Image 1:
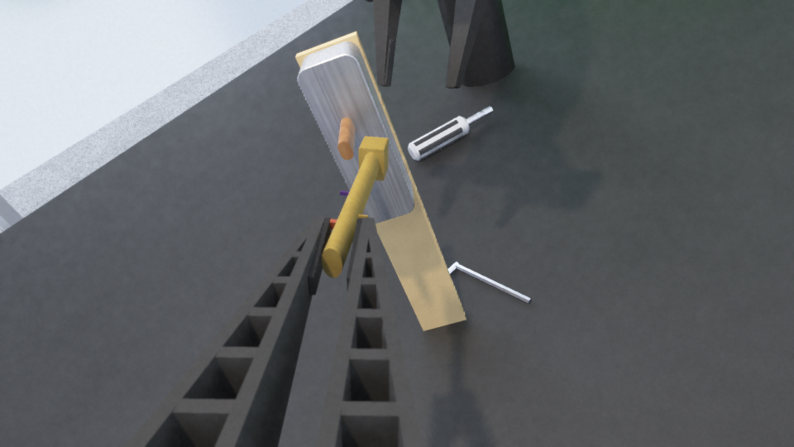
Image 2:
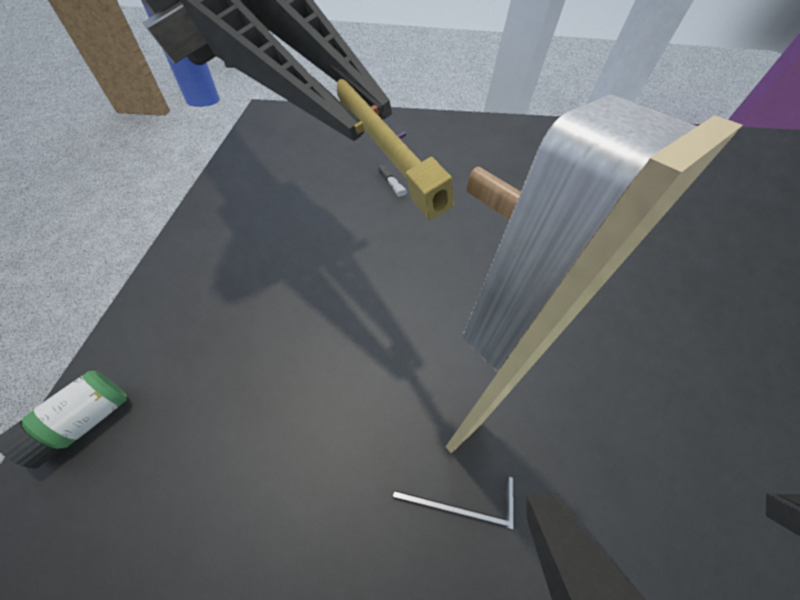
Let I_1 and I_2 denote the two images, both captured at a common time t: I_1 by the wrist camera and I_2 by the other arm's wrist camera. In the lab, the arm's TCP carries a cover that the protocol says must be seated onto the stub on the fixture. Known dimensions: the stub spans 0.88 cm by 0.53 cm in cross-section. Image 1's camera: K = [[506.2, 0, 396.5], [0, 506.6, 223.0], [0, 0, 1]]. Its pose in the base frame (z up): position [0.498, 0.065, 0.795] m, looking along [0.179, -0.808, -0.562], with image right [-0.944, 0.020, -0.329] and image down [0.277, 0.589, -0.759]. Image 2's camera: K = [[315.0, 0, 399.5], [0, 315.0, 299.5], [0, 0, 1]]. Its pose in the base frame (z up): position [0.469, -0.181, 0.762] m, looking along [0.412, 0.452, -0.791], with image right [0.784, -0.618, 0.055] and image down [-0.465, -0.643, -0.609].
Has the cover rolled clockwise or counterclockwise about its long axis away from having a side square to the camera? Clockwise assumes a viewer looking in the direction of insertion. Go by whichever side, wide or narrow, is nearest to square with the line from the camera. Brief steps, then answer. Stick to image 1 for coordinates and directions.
Across its leading end, its midline runs from (364, 151) to (388, 152)
Square to the camera, that would run from (365, 147) to (387, 156)
So it's rolled about 20° counterclockwise
=> counterclockwise
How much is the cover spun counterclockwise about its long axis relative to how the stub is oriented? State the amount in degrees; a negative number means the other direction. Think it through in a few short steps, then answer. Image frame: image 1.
Across its leading end, its midline runs from (364, 151) to (388, 152)
Matched to the stub, that would run from (365, 154) to (387, 149)
So it's rolled about 20° clockwise
=> -20
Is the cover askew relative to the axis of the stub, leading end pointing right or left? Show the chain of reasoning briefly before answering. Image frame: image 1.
Leading end at (376, 152)
50 mm back along its center line: (349, 218)
If it were straight, that would be at (377, 222)
The difference has a component of 27.2 px left
At about 2.99 px/mm, that's 27.2 / 2.99 = 9.1 mm
Its rear end leans asin(9.1 / 50) = 10° that way, so its leading end points right
=> right
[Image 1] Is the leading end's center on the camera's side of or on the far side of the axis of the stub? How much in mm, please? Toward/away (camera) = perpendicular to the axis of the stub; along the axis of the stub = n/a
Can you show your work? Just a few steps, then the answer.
Image 1: leading end at (376, 152), stub at (345, 151)
Image 2: leading end at (440, 200), stub at (473, 180)
Let g be the gap along the axis, d the offset away from image 1's camera, and s the offset to the right in image 1
s ≈ 12.8 mm
In image 1 it looks -1.0 mm out along the axis: 0.47 g + 0.88 d - 0.06 s = -1.0
In image 2 it looks 5.4 mm out along the axis: 0.87 g - 0.42 d + 0.25 s = 5.4
Solving: g = 1.9 mm, d = -1.3 mm
=> camera's side, 1.3 mm
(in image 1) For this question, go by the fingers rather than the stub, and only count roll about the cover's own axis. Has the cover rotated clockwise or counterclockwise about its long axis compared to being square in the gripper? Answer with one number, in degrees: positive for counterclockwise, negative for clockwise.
0
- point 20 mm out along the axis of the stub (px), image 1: (343, 175)
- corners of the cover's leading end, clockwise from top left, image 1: (364, 135), (388, 137), (388, 167), (364, 165)
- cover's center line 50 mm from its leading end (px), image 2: (370, 122)
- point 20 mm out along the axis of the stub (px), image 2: (431, 153)
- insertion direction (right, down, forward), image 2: [0.63, 0.63, -0.44]
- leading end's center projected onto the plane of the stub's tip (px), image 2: (444, 203)
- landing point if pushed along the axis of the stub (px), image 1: (376, 149)
